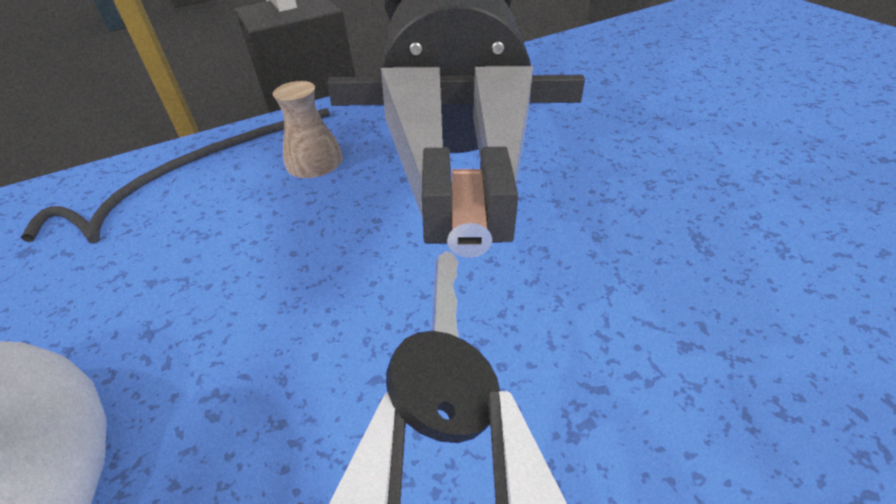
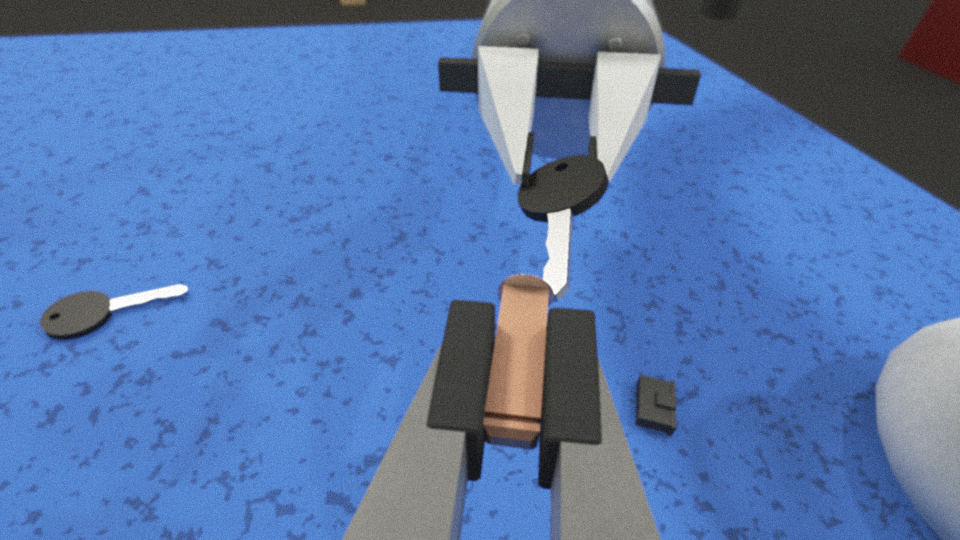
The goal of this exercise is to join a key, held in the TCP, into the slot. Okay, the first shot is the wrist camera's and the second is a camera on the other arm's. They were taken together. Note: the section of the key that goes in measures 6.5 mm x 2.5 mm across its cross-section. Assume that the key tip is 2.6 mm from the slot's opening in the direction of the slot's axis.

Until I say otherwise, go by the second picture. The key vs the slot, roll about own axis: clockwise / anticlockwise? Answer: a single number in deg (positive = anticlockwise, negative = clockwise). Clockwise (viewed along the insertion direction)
-23
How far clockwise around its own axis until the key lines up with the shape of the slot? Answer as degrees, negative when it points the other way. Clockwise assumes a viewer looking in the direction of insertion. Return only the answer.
-23
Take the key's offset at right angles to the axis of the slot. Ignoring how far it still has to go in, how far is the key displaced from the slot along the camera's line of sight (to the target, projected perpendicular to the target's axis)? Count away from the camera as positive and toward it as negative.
+3 mm
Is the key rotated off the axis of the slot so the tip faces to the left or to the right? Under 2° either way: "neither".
neither
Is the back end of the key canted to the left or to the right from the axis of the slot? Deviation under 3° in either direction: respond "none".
none
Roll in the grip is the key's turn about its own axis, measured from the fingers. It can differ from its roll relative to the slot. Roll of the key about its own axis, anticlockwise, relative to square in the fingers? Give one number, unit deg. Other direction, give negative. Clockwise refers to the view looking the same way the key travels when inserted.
-23
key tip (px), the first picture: (448, 255)
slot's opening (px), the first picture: (469, 240)
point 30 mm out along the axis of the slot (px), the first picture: (473, 321)
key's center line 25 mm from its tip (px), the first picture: (446, 322)
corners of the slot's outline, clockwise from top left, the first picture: (457, 237), (482, 237), (481, 244), (457, 244)
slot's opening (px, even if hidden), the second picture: (525, 294)
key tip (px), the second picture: (552, 298)
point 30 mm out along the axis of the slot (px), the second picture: (534, 210)
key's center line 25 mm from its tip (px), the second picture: (558, 227)
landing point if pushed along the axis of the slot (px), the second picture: (552, 307)
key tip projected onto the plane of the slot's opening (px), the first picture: (448, 249)
